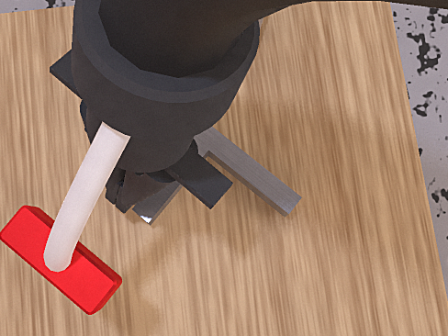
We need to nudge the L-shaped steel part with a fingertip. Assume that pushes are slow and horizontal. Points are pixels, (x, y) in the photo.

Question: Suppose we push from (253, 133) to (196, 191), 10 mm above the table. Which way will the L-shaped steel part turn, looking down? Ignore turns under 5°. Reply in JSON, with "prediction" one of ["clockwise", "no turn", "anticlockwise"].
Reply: {"prediction": "no turn"}
